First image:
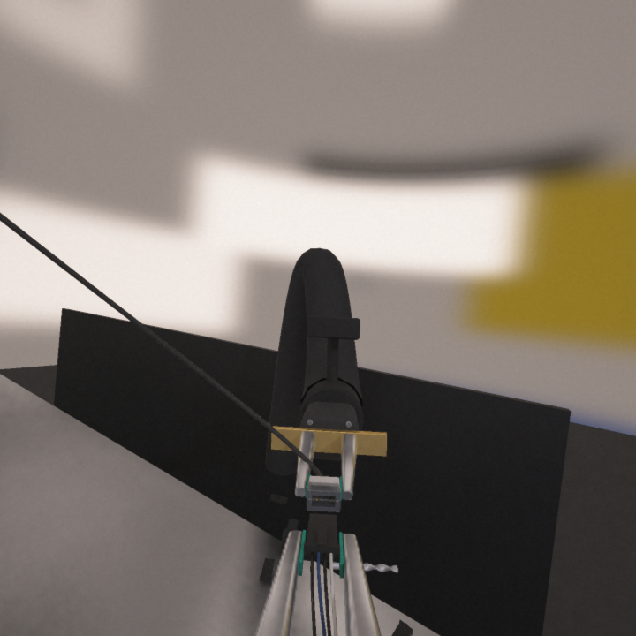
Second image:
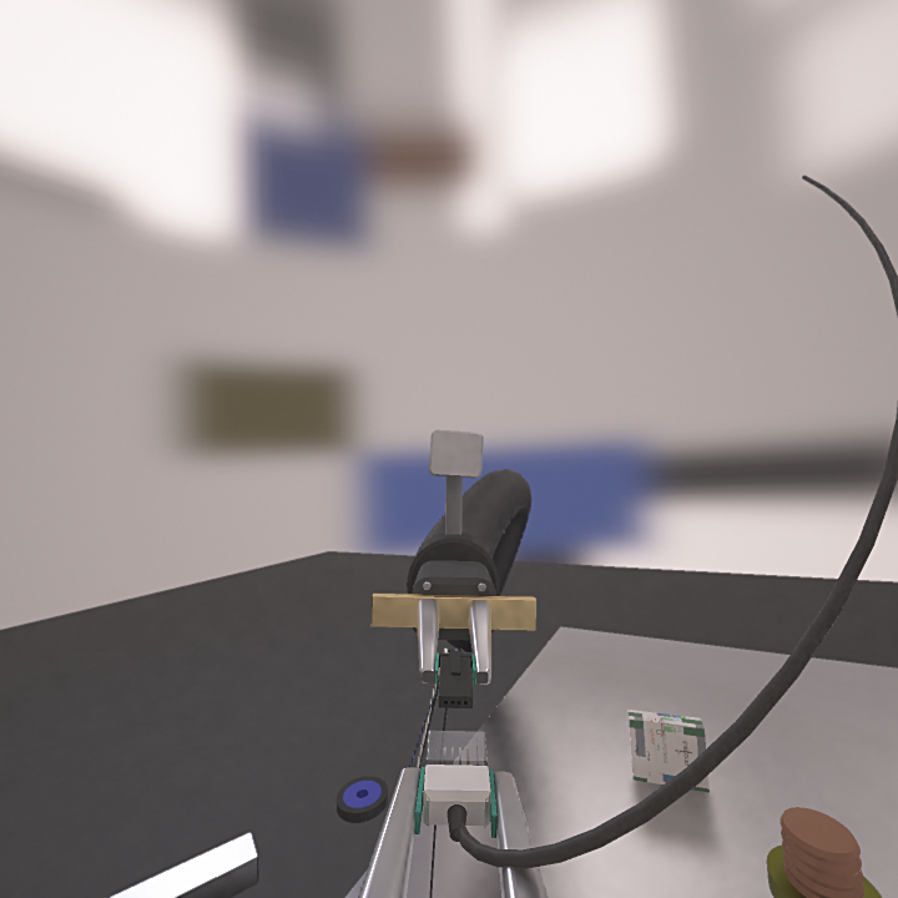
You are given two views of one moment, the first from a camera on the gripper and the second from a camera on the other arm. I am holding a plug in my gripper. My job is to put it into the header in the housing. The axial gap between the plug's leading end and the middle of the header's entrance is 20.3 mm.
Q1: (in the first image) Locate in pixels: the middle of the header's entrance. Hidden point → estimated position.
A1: [323, 501]
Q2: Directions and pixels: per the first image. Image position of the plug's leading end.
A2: [322, 519]
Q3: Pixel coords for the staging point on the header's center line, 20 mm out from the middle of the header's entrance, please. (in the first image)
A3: [322, 519]
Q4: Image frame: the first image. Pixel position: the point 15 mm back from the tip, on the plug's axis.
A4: [322, 536]
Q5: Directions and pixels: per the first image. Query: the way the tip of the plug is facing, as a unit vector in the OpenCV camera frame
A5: [0.03, 0.15, 0.99]
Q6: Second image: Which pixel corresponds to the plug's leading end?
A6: [455, 702]
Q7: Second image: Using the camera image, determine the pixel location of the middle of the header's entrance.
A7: [456, 745]
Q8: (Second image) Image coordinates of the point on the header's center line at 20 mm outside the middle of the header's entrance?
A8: [455, 703]
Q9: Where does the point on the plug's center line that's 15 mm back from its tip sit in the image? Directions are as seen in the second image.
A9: [455, 677]
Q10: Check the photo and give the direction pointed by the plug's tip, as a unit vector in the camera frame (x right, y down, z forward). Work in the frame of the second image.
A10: [0.00, 0.11, -0.99]
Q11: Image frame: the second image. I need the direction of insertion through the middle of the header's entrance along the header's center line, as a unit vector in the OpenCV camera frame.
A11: [0.00, 0.11, -0.99]
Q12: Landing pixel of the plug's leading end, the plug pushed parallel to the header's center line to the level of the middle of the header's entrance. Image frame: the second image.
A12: [456, 744]
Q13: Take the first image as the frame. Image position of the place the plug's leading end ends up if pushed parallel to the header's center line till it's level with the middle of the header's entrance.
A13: [323, 501]
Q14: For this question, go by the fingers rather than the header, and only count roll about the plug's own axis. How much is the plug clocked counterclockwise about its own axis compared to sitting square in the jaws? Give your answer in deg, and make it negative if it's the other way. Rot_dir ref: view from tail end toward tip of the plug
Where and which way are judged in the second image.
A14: 0
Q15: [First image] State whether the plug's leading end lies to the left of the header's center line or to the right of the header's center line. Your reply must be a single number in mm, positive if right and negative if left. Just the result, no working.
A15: 0.0
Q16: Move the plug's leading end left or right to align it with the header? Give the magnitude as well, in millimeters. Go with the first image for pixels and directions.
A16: 0.0 mm
